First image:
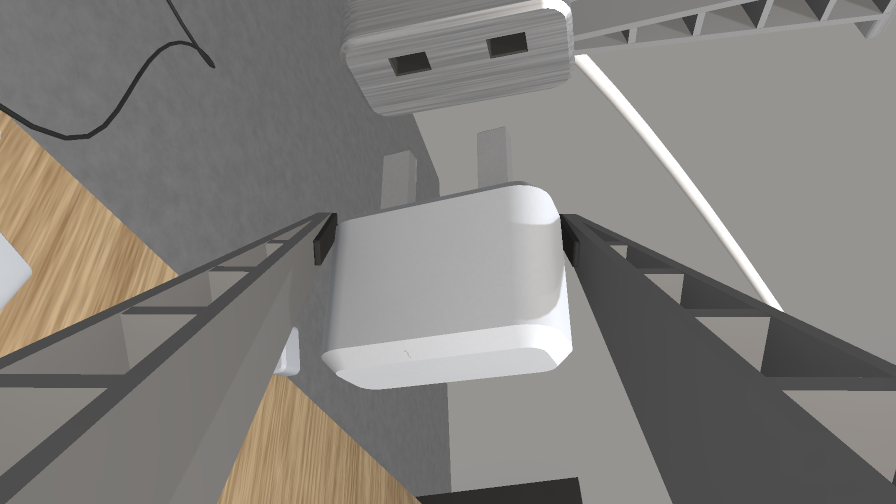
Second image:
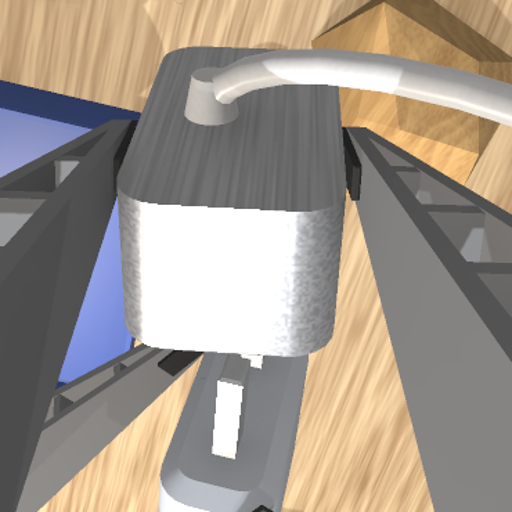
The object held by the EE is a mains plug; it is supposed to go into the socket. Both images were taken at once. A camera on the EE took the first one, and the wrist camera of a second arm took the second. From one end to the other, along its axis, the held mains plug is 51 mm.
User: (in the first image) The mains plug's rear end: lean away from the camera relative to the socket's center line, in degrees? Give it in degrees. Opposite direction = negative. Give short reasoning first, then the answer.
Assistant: Tip at (445, 145)
50 mm back along its center line: (444, 367)
If it were straight, that would be at (457, 371)
The difference has a component of 3.5 px closer to the camera
At about 1.34 px/mm, that's 3.5 / 1.34 = 2.6 mm
Its rear end leans asin(2.6 / 50) = 3° that way, so its tip points farther from the camera
=> -3
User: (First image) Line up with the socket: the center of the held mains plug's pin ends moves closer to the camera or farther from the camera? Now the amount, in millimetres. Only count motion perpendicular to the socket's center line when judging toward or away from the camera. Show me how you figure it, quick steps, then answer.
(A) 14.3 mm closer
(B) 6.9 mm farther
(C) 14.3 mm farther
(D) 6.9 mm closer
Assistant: The first image: tip at (445, 145), socket at (458, 55)
The second image: tip at (249, 323), socket at (211, 247)
Let g be the gap along the axis, d the offset away from the first image's camera, and s the offset to the right in the first image
s ≈ -3.8 mm
In the first image it looks 18.6 mm out along the axis: 0.74 g + 0.67 d + 0.01 s = 18.6
In the second image it looks 6.6 mm across the axis (right is positive): 1.0 d + 0.09 s = 6.6
Solving: g = 18.9 mm, d = 6.9 mm
=> D
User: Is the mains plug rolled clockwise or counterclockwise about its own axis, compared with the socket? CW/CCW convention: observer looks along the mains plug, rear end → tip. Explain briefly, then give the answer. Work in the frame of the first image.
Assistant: Across its tip, its midline runs from (388, 159) to (507, 130)
Matched to the socket, that would run from (384, 153) to (510, 136)
So it's rolled about 9° counterclockwise
=> Counterclockwise
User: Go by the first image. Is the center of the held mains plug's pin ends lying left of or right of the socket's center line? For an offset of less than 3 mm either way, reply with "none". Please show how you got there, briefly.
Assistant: Tip at (445, 145), socket at (458, 55)
Gap along the axis ≈ 18.9 mm
Pushed straight in, it lands at (442, 77)
Its miss has a component of 16.7 px left
Scale that way ≈ 4.41 px/mm
Offset = 16.7 / 4.41 = 3.8 mm
=> Left
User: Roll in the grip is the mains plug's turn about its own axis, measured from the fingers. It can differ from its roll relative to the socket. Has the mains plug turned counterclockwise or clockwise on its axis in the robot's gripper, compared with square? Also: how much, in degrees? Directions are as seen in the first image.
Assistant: Counterclockwise, 22°
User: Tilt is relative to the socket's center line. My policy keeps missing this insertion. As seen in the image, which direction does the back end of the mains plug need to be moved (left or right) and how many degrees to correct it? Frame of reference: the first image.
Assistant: Right, 3 degrees
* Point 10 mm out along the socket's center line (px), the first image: (460, 91)
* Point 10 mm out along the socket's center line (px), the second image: (211, 298)
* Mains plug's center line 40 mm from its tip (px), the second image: (233, 477)
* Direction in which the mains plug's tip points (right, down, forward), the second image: [0.06, -0.86, -0.51]
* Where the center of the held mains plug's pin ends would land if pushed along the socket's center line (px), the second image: (252, 232)
